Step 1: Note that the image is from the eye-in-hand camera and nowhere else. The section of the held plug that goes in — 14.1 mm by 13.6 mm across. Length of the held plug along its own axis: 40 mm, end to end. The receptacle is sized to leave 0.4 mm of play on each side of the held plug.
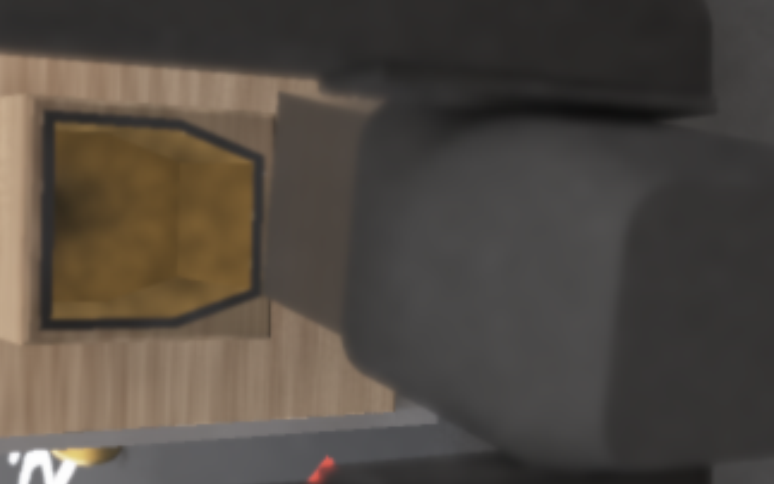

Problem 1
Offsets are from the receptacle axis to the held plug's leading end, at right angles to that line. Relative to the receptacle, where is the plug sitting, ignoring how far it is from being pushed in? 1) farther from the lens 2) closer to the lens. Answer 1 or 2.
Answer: 1
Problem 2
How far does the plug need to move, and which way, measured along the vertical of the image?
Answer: 3 mm toward the bottom
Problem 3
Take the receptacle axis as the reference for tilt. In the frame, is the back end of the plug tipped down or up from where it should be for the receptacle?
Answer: down
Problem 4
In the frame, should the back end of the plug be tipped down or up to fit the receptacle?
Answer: up
